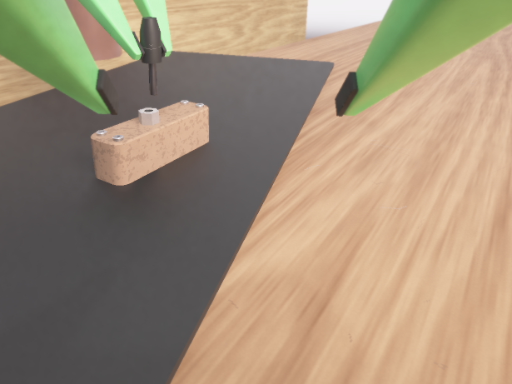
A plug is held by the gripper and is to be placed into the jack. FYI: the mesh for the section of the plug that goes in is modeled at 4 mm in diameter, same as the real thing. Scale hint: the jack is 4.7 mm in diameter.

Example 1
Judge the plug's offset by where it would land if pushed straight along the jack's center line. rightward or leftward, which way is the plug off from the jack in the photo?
rightward

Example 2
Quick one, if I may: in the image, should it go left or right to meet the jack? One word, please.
left
